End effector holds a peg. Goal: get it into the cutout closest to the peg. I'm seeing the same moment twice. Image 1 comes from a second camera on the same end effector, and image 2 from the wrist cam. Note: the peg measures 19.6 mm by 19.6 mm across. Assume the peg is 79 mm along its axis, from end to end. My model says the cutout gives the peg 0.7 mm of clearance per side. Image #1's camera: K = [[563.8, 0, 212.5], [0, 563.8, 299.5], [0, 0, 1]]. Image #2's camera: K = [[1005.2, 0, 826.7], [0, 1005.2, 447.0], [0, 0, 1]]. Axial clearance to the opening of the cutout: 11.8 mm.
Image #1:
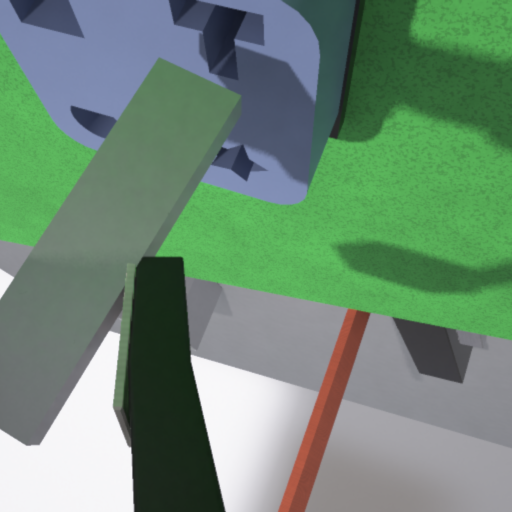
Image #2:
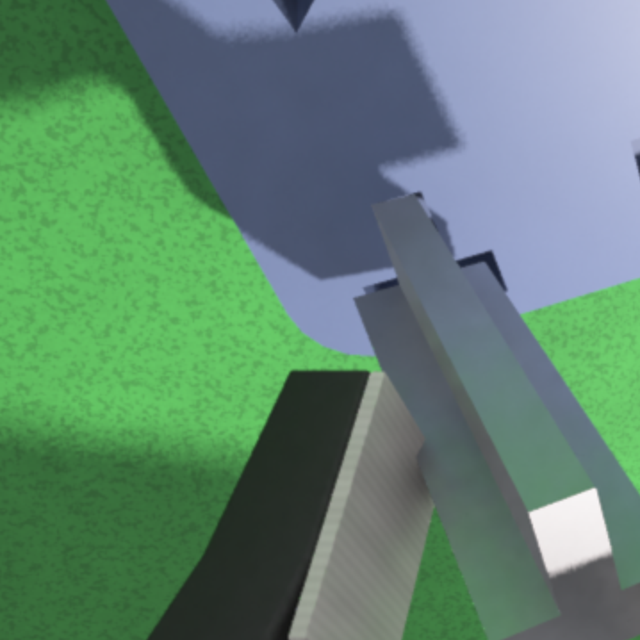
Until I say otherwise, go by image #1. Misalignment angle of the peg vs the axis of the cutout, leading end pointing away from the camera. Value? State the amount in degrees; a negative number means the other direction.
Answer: -6
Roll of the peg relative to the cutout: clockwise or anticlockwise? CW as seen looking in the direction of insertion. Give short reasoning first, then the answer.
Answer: Across its leading end, its midline runs from (165, 85) to (241, 121)
Matched to the cutout, that would run from (166, 87) to (241, 119)
So it's rolled about 5° clockwise
Answer: Clockwise
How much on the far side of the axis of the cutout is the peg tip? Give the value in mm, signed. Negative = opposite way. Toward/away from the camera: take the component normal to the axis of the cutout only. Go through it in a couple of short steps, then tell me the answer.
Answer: Image #1: leading end at (203, 103), cutout at (219, 43)
Image #2: leading end at (414, 261), cutout at (422, 256)
Let g be the gap along the axis, d the offset away from image #1's camera, and s the offset to the right in image #1
s ≈ 2.4 mm
In image #1 it looks 12.4 mm out along the axis: 0.79 g + 0.61 d - 0.01 s = 12.4
In image #2 it looks 0.6 mm out along the axis: 0.46 g - 0.87 d - 0.18 s = 0.6
Solving: g = 11.8 mm, d = 5.1 mm
Answer: 5.1
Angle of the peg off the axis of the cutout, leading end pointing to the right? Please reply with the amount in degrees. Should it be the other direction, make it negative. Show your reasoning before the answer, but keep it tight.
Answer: Leading end at (203, 103)
50 mm back along its center line: (83, 294)
If it were straight, that would be at (108, 304)
The difference has a component of 27.6 px to the left
At about 5.02 px/mm, that's 27.6 / 5.02 = 5.5 mm
Its back end leans asin(5.5 / 50) = 6° that way, so its leading end points to the right
Answer: 6
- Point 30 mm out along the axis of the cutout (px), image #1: (165, 156)
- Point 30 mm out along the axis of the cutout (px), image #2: (441, 356)
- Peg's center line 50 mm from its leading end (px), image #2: (503, 426)
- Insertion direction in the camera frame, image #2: [-0.37, -0.60, 0.71]
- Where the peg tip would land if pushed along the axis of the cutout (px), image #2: (408, 225)
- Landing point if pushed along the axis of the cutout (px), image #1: (222, 62)
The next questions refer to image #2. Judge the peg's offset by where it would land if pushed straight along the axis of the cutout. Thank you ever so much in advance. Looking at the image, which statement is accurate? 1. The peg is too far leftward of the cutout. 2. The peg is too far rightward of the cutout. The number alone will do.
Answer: 1
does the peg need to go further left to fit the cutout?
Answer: no
